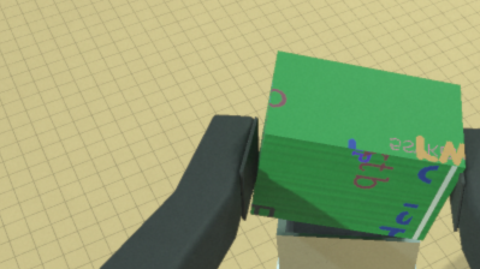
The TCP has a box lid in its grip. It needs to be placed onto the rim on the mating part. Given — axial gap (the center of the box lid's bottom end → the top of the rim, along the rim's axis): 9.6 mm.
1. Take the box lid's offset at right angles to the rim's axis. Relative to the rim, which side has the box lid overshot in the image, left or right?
Left
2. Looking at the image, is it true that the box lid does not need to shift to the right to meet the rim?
No
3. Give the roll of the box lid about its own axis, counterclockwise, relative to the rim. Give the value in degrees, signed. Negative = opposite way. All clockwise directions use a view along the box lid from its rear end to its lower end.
0
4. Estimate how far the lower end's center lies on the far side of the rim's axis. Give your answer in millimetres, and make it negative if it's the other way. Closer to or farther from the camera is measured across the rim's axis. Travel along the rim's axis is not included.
-0.8
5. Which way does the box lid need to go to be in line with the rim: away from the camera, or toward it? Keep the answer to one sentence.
It needs to go away from the camera.
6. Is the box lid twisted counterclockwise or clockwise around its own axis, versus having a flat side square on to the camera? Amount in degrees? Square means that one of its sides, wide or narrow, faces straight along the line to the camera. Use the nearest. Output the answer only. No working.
13° counterclockwise
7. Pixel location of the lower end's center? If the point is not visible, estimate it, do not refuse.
[340, 188]
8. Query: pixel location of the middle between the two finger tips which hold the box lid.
[354, 145]
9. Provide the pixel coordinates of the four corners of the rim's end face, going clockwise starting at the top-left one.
[283, 178], [419, 185], [420, 242], [276, 235]
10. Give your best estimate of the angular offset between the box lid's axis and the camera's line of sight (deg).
36
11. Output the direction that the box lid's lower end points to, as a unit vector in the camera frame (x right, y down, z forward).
[-0.22, 0.57, 0.79]
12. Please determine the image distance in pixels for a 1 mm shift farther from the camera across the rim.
3.5
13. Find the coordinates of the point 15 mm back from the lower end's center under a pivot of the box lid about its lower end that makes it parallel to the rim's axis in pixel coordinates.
[342, 145]
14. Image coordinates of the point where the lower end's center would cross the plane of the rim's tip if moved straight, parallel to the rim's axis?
[339, 212]
